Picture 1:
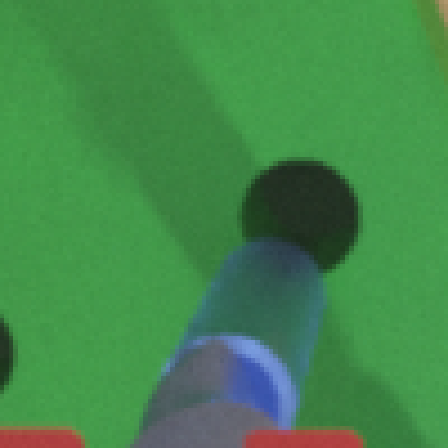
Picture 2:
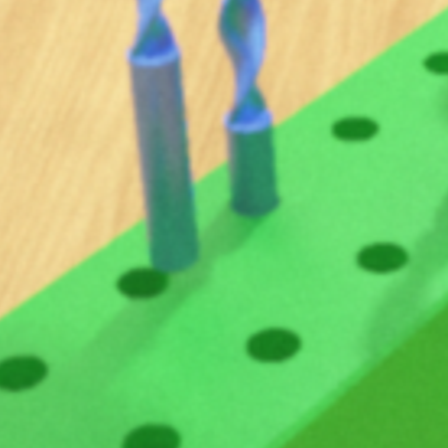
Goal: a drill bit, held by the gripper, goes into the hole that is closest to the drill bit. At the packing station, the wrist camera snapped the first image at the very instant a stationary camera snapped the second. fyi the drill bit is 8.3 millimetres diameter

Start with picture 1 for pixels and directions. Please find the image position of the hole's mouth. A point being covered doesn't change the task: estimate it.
[300, 218]
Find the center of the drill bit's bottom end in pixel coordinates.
[269, 294]
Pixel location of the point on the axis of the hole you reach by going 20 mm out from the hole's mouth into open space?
[283, 259]
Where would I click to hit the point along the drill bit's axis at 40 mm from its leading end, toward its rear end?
[224, 406]
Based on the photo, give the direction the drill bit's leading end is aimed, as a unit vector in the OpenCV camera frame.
[0.00, -0.08, 1.00]
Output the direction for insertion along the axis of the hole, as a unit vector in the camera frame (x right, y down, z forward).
[0.01, -0.08, 1.00]
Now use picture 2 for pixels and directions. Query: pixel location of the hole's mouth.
[143, 282]
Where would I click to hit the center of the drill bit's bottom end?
[175, 260]
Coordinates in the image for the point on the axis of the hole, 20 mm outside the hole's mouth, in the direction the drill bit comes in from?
[131, 181]
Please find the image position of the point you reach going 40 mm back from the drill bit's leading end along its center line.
[153, 47]
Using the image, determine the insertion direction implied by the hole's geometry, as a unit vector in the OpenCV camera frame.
[0.01, 0.84, 0.54]
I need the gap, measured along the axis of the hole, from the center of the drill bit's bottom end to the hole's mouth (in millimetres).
3.7 mm
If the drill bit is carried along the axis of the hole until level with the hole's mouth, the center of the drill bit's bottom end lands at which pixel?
[176, 278]
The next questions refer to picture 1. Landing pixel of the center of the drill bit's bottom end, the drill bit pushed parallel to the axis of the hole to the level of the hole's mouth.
[272, 285]
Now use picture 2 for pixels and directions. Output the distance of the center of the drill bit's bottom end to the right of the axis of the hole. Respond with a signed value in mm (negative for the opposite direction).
5.5
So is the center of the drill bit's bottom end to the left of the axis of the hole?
no
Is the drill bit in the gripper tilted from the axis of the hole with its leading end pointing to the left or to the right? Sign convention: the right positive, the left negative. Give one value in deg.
0
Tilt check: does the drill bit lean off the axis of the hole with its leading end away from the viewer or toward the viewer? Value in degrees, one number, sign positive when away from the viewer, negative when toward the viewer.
0
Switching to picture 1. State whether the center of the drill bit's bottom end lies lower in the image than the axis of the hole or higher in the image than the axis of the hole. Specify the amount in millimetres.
lower, 5.1 mm
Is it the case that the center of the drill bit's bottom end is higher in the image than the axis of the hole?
no
